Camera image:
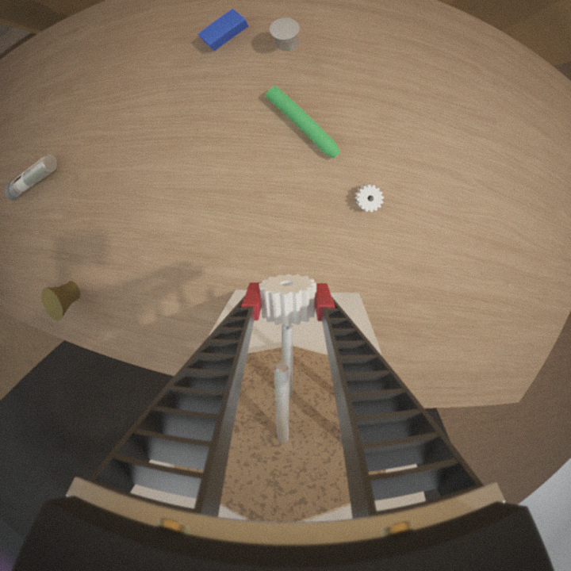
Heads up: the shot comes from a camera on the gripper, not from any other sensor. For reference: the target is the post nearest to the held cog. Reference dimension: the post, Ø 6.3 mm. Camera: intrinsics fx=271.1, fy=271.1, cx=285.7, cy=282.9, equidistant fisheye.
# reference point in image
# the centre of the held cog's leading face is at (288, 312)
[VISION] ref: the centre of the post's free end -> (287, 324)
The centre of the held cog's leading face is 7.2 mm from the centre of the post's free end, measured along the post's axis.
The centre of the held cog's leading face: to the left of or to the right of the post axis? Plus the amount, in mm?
Right, 0.8 mm

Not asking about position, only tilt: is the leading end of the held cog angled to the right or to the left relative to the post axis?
Right

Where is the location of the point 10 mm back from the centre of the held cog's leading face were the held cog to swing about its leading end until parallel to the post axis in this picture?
(288, 295)

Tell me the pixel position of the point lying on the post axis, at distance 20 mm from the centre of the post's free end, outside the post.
(287, 290)

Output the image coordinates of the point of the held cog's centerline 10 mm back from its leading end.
(287, 294)

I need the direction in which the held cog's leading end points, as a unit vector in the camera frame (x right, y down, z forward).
[0.05, 0.93, 0.36]

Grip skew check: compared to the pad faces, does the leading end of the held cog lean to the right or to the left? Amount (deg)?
Right, 3 deg

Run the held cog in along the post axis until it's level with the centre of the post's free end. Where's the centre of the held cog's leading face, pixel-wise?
(288, 324)

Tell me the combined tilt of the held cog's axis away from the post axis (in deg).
3 deg

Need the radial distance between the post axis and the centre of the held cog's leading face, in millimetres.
0.9 mm
